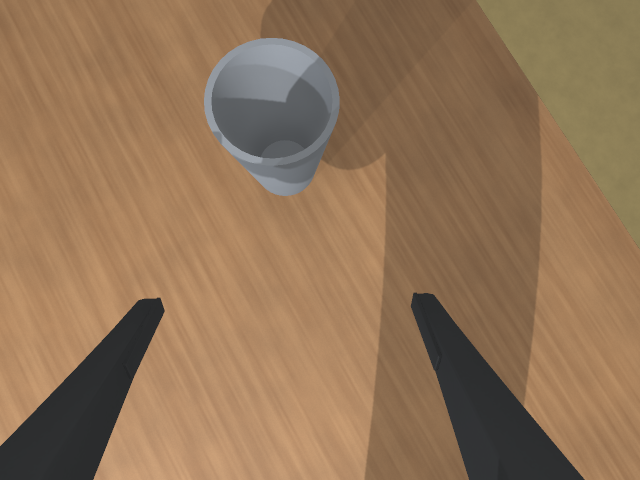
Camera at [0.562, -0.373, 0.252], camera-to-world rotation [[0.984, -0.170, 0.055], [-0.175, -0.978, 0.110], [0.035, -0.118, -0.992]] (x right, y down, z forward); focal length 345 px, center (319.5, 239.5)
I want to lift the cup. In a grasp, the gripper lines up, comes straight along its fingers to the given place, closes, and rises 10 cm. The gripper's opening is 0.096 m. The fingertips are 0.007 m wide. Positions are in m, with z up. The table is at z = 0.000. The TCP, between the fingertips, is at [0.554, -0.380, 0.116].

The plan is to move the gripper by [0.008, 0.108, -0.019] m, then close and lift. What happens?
It's held firmly, and lifts cleanly.

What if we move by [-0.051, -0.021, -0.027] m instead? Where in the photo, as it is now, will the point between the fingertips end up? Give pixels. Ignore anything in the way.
[187, 365]

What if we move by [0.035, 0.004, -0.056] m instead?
[356, 277]
